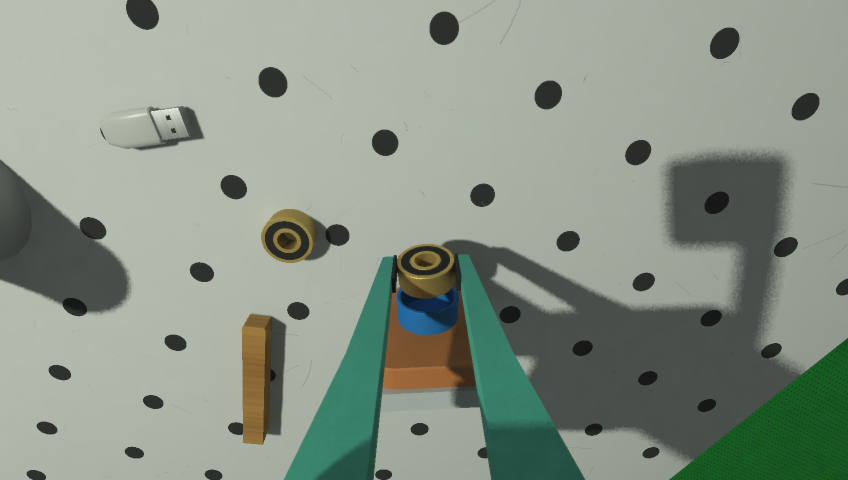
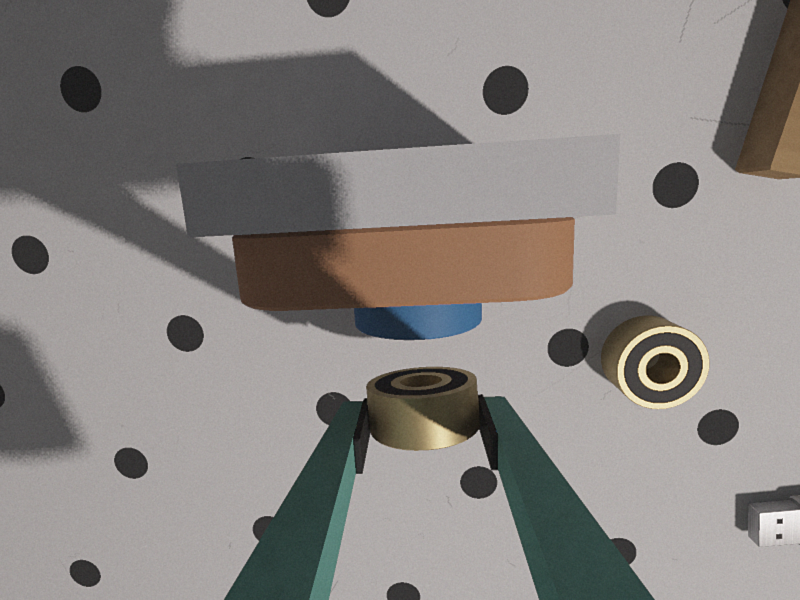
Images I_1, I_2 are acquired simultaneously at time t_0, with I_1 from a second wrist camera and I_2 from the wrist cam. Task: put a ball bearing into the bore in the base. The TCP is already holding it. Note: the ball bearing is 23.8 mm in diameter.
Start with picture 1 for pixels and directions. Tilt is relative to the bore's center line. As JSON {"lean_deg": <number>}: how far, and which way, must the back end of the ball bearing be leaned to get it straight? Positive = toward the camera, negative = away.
{"lean_deg": -7}
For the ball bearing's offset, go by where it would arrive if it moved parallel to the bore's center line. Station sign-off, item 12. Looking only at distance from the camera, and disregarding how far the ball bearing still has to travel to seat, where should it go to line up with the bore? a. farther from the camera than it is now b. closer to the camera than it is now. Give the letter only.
a
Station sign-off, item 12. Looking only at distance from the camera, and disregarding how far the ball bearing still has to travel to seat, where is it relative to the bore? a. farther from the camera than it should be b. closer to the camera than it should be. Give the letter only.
b
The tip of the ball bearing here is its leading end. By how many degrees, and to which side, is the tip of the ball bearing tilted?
2° to the right
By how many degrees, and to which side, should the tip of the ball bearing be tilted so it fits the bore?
2° to the left
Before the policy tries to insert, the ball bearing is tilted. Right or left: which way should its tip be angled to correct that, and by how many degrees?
Left, 2 degrees
